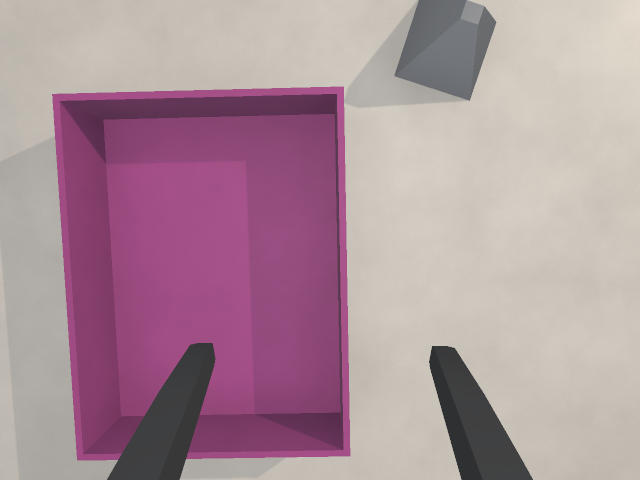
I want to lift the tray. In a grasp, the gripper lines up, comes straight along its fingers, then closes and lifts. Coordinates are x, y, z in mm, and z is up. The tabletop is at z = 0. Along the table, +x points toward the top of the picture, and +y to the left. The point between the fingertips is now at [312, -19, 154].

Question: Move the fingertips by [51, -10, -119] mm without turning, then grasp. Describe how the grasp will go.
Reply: It's held firmly, and lifts cleanly.
